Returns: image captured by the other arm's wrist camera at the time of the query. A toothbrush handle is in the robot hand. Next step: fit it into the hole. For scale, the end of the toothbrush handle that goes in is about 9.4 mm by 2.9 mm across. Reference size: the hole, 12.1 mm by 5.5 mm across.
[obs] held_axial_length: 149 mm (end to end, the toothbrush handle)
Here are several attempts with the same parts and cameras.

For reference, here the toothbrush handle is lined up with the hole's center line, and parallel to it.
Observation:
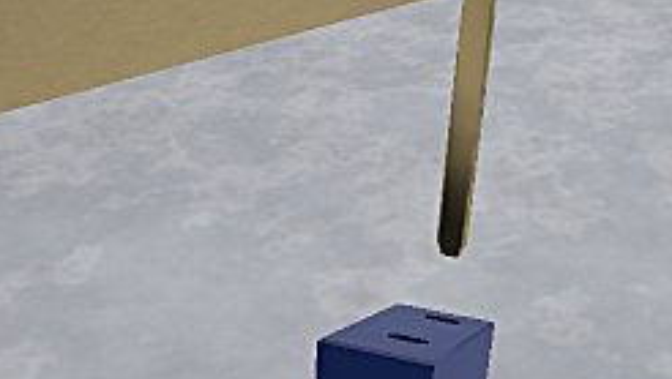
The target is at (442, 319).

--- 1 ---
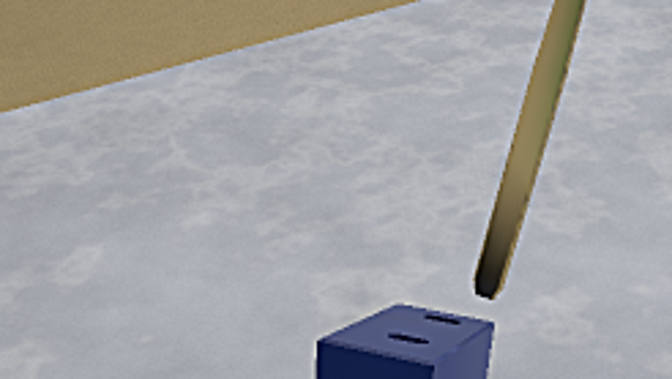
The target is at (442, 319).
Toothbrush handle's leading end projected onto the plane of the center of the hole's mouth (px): (479, 329)

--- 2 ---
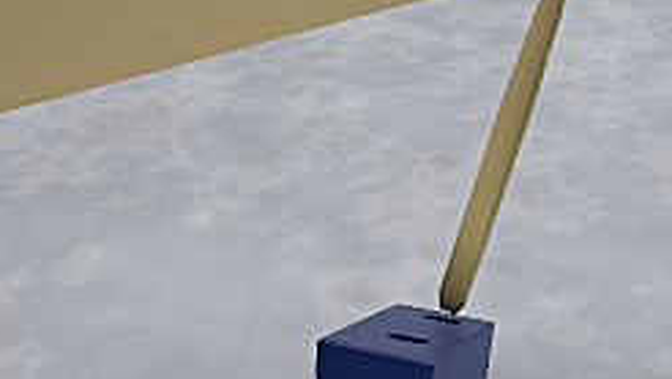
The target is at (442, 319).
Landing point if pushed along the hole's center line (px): (446, 317)

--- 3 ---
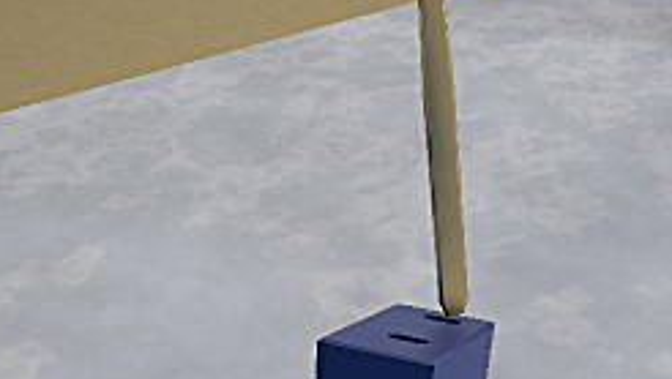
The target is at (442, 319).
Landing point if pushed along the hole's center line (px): (454, 318)

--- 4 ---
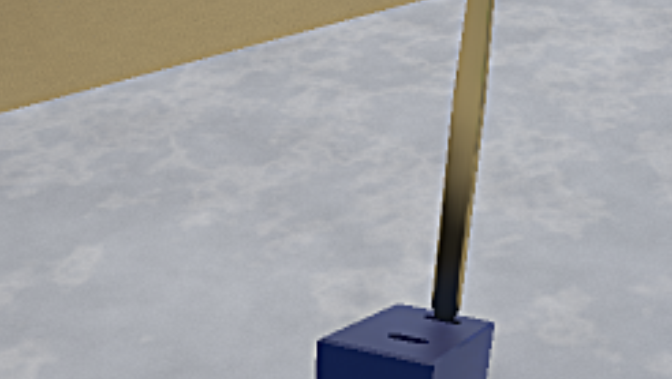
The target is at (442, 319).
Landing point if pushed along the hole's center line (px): (444, 319)

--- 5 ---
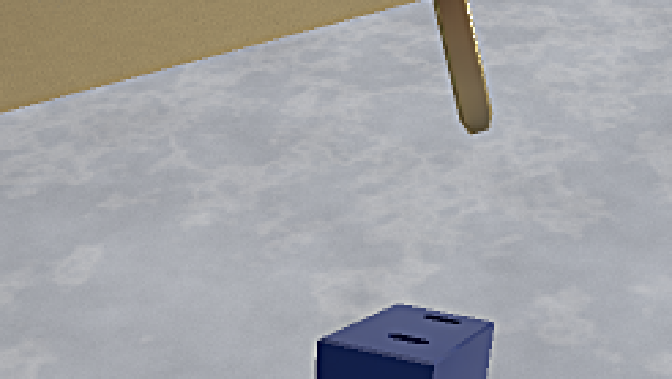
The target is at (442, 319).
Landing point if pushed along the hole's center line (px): (456, 319)

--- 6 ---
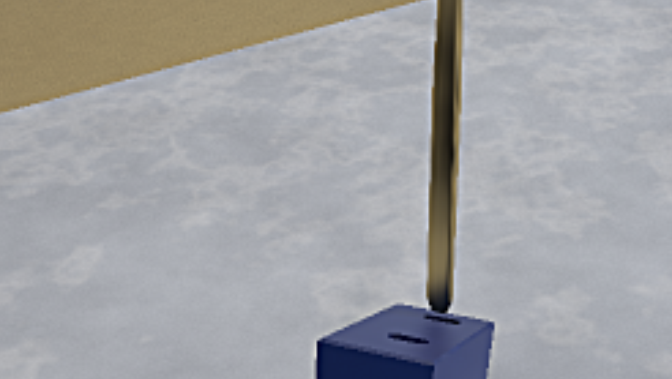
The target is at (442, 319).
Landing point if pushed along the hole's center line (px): (438, 317)
